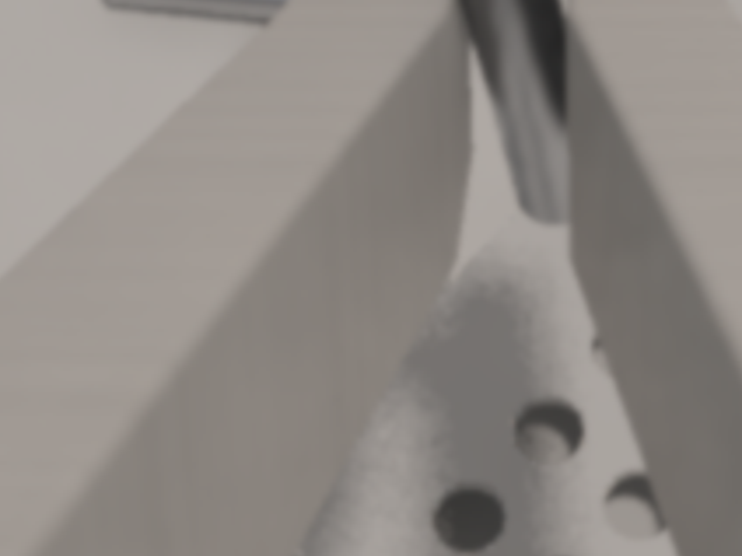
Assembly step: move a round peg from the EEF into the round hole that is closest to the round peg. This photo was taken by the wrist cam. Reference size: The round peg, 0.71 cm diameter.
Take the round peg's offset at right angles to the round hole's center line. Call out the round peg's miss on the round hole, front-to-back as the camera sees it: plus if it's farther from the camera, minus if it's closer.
-2.6 mm

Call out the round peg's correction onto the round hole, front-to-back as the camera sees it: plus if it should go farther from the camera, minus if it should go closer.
+2.6 mm

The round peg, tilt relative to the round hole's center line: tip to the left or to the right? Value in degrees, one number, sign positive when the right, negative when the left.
+4

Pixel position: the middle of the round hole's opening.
[548, 429]

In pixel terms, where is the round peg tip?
[558, 191]

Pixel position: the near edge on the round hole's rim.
[551, 463]

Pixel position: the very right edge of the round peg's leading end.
[591, 187]

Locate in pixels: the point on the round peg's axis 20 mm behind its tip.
[529, 71]

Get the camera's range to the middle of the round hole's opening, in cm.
25.9 cm

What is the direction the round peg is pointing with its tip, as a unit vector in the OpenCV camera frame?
[0.08, 0.51, 0.86]

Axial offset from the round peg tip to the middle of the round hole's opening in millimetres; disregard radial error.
60.2 mm

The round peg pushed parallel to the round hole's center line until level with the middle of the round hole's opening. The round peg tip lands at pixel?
[576, 451]

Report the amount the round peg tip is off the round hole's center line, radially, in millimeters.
3.7
